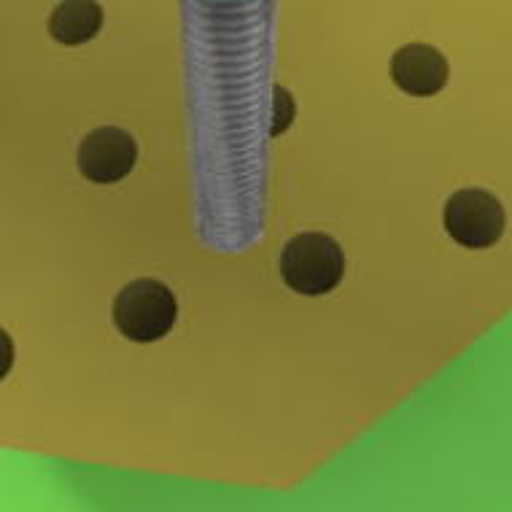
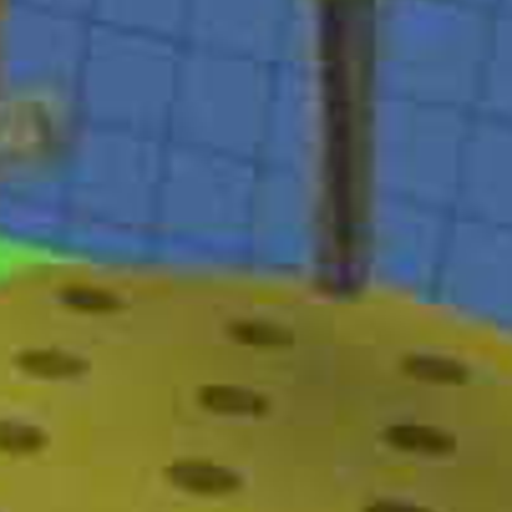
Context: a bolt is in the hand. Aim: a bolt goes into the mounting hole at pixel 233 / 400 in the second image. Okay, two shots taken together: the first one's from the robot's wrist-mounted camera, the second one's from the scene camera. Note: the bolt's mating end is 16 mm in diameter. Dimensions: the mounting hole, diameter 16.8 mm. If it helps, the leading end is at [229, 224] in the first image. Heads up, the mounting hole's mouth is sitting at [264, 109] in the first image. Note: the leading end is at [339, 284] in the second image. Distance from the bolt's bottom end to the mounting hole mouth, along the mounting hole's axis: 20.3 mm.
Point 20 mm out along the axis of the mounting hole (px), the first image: [261, 76]
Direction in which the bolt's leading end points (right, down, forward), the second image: [0.06, 0.75, 0.66]
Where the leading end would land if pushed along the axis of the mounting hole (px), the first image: [235, 247]
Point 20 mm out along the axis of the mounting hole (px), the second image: [247, 321]
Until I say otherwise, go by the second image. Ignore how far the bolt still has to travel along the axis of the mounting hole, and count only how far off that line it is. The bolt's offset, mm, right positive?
19.6 mm
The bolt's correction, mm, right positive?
-19.6 mm
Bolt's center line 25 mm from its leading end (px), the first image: [229, 160]
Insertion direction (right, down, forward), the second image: [-0.13, 0.86, 0.49]
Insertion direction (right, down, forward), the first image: [0.10, 0.21, 0.97]
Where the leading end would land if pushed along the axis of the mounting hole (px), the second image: [325, 361]
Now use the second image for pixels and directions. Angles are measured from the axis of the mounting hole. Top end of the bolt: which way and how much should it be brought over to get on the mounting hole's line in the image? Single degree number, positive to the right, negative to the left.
9°
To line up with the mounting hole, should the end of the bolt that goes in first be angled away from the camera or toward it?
toward
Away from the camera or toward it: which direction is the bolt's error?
Away from the camera.
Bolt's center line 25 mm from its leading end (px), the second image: [340, 193]
